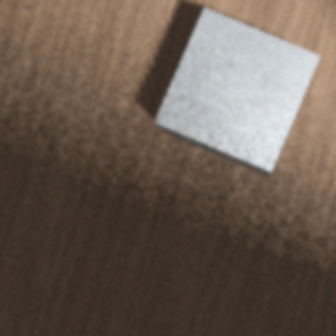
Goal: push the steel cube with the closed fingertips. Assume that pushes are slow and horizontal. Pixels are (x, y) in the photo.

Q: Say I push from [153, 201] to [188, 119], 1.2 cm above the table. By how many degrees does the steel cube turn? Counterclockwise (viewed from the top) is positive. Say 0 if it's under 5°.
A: -11

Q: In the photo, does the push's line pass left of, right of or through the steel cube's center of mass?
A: Left of it

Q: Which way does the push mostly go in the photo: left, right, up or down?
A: up
